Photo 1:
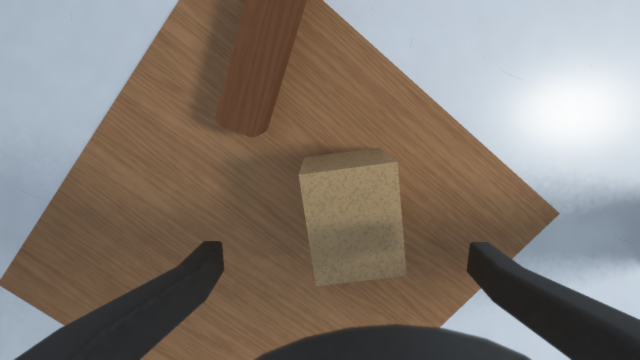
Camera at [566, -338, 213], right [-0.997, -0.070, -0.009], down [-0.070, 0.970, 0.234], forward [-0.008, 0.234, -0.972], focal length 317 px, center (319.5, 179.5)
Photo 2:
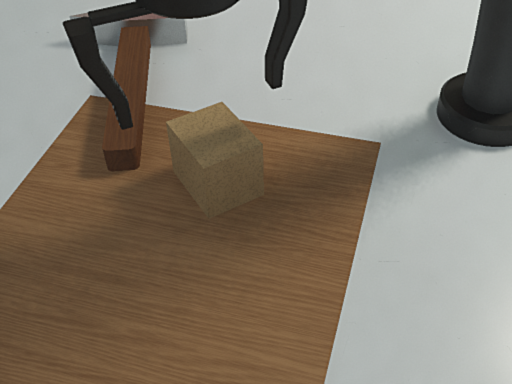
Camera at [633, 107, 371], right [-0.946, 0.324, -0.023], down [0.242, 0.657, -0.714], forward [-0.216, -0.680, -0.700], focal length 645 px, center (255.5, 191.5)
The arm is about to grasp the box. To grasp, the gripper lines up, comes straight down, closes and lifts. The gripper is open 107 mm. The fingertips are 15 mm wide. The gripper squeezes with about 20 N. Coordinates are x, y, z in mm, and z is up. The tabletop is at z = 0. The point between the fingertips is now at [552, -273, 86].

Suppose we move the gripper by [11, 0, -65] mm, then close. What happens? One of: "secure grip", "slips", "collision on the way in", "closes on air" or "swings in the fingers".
secure grip

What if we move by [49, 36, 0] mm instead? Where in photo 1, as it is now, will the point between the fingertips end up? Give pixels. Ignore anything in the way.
[232, 320]

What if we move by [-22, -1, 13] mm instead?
[403, 273]

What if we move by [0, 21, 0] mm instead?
[341, 299]

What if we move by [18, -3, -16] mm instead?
[305, 234]

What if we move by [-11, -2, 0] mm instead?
[371, 255]

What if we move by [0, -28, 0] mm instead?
[351, 196]

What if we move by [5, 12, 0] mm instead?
[332, 282]
